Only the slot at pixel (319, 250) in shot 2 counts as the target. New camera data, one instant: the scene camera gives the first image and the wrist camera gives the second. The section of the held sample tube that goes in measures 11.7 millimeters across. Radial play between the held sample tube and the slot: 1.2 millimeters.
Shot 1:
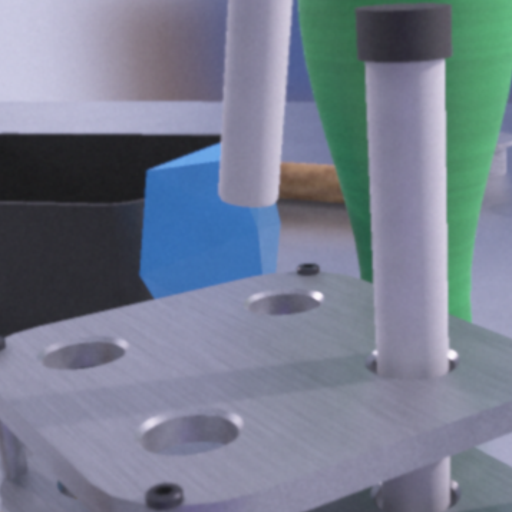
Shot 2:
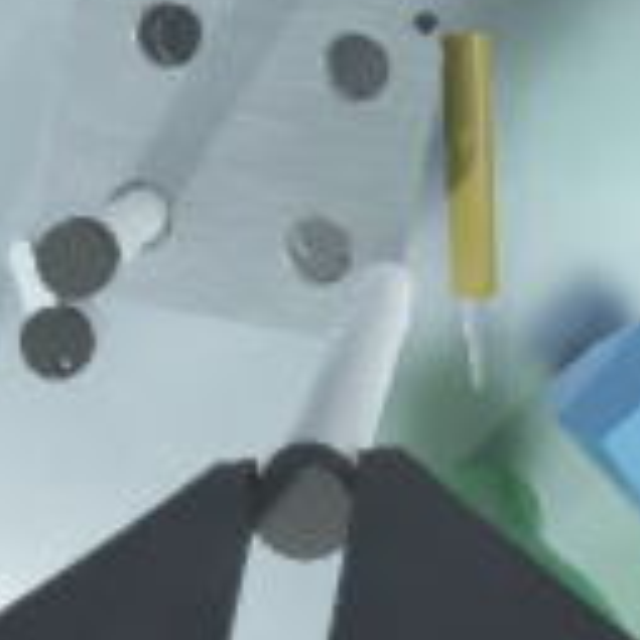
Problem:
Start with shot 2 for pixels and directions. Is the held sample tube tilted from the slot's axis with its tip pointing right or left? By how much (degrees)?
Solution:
right, 5.8 deg

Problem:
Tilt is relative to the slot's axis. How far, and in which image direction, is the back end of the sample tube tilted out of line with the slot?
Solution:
5.8° to the left

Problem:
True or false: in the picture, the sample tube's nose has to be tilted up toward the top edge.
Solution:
False

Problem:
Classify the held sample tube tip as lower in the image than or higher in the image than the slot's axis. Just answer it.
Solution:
lower
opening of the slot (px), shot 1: (283, 301)
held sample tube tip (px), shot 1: (247, 200)
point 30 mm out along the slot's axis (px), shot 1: (272, 146)
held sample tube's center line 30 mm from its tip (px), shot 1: (257, 46)
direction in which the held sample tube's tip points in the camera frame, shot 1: [-0.10, 0.93, 0.36]
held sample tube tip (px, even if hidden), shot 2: (387, 289)
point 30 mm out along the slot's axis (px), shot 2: (310, 275)
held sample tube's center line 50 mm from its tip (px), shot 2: (354, 375)
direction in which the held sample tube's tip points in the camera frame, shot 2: [0.10, -0.40, 0.91]
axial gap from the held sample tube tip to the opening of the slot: 0.017 m
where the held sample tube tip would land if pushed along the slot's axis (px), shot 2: (388, 274)
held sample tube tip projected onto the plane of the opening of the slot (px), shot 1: (254, 280)
